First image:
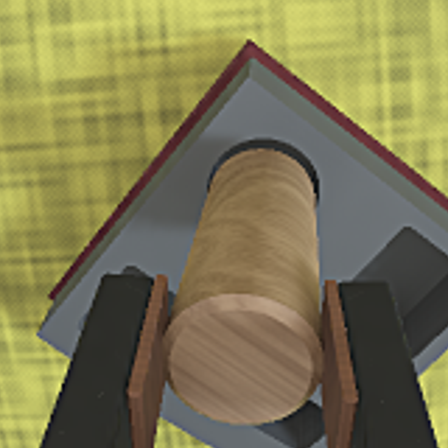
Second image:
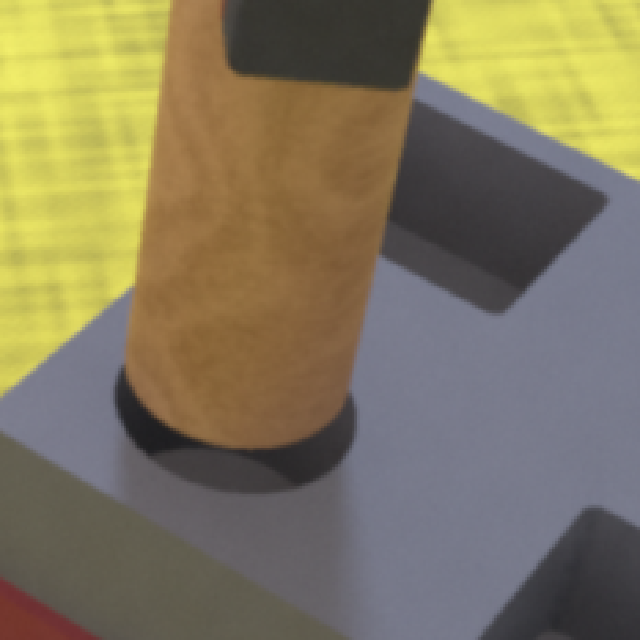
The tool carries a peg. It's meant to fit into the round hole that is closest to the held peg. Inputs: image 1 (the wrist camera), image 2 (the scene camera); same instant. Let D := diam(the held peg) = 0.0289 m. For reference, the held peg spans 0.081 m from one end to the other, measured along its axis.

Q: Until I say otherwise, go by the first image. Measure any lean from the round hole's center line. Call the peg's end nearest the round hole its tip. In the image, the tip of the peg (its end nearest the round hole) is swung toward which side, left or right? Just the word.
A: right
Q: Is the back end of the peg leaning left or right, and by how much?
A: Left, 2°
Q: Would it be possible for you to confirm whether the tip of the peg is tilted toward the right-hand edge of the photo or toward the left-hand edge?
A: It is tilted toward the right-hand edge.
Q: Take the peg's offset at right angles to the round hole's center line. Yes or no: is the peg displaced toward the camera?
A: Yes
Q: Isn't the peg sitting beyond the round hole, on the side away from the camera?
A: No
